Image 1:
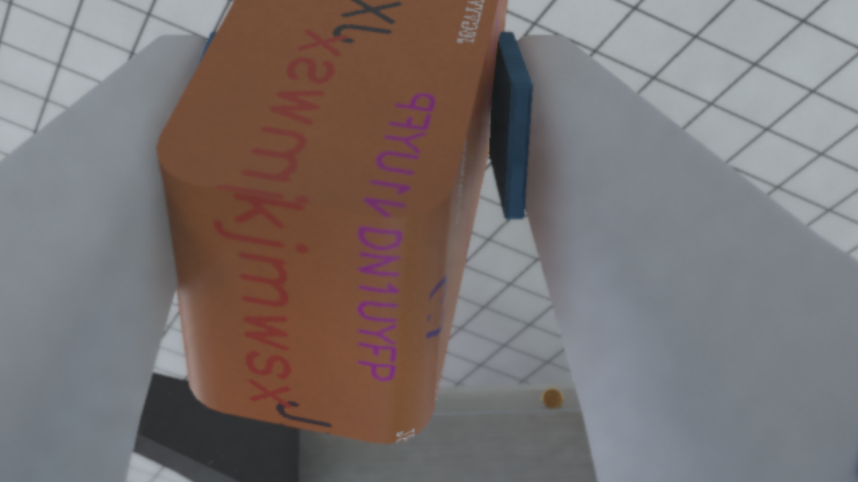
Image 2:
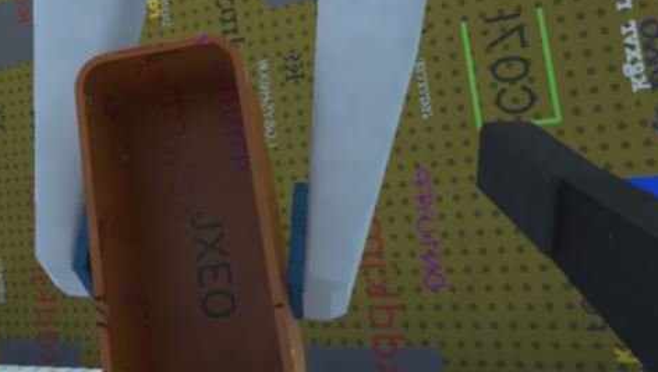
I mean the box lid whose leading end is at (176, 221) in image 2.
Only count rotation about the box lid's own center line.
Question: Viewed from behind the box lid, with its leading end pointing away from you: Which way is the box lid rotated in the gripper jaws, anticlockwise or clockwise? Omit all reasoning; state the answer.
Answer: Clockwise
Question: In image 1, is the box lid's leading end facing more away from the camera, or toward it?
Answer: Away
